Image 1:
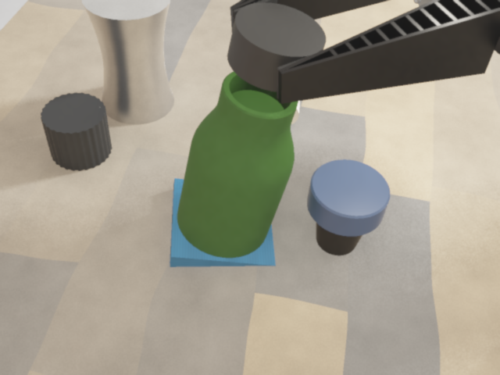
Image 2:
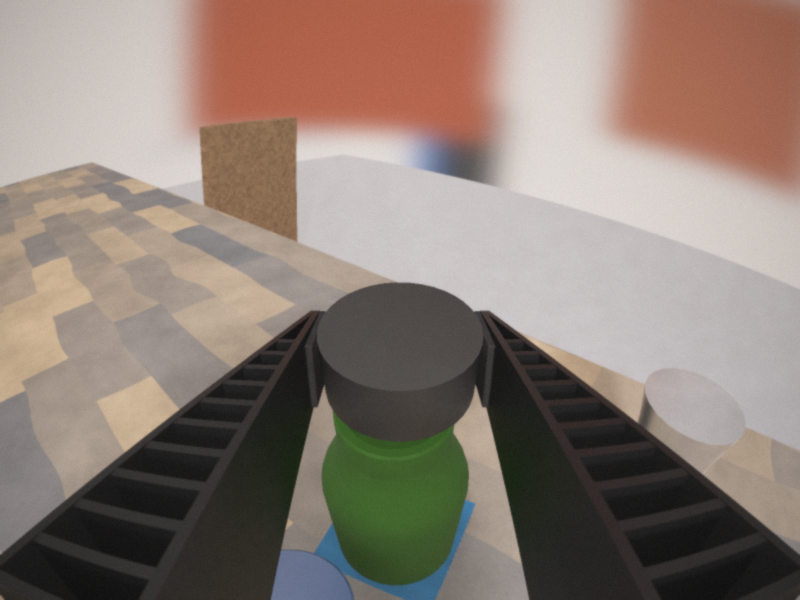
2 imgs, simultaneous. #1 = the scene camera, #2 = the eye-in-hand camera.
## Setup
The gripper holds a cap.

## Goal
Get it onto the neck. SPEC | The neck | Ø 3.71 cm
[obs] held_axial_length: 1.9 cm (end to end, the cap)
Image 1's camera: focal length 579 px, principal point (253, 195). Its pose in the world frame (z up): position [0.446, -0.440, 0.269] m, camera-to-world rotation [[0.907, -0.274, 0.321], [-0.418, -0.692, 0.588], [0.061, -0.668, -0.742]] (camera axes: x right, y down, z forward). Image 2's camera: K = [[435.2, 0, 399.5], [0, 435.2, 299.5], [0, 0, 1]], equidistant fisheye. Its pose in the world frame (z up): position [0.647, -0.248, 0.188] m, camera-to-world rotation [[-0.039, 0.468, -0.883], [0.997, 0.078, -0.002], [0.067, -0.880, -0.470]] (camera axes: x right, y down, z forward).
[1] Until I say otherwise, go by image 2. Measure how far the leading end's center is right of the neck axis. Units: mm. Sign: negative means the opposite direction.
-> 2

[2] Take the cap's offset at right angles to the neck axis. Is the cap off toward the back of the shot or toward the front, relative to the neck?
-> Toward the front

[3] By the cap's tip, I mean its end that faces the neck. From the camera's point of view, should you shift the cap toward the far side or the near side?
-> The far side

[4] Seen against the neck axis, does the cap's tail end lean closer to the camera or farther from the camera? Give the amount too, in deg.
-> 0°
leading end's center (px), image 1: (270, 64)
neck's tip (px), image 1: (260, 91)
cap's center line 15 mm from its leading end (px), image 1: (278, 36)
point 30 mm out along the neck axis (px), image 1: (276, 36)
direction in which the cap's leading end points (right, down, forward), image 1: [-0.22, 0.66, 0.72]
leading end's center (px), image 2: (399, 381)
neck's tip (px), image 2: (394, 407)
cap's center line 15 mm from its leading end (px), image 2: (400, 340)
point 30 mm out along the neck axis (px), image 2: (393, 331)
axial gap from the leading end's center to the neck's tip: 14 mm
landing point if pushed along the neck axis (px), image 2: (399, 413)
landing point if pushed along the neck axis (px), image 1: (263, 88)

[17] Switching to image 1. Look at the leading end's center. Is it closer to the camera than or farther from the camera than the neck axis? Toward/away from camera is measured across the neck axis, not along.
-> farther

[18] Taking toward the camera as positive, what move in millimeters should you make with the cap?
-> 3 mm
